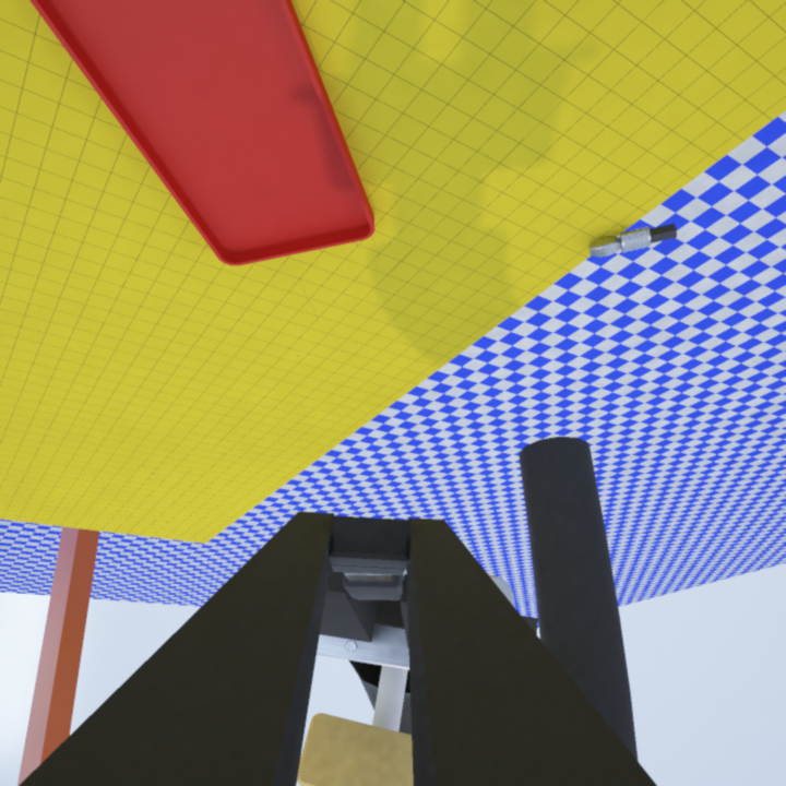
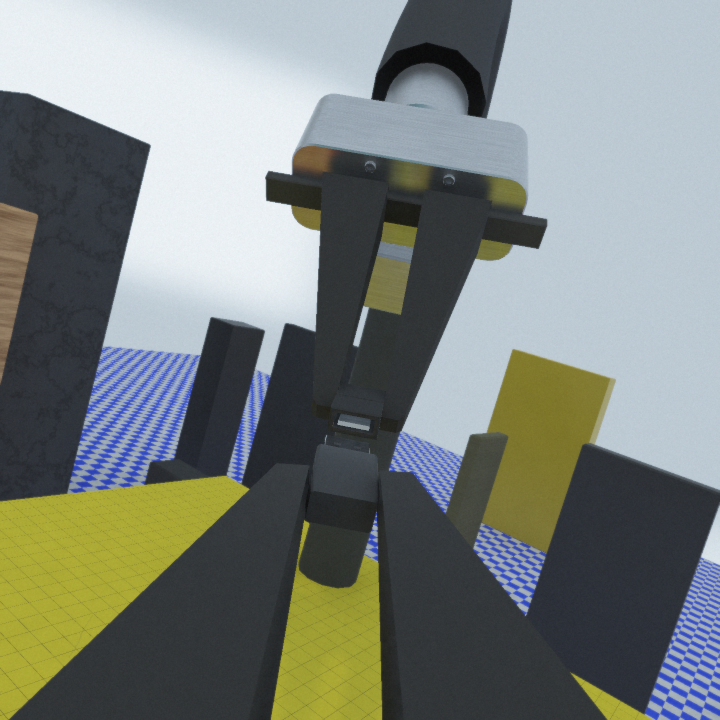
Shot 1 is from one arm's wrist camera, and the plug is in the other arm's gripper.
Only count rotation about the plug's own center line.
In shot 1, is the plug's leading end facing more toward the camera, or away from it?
toward

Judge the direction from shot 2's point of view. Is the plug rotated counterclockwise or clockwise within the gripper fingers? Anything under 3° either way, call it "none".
clockwise

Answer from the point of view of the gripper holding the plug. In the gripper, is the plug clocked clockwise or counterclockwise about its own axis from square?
clockwise
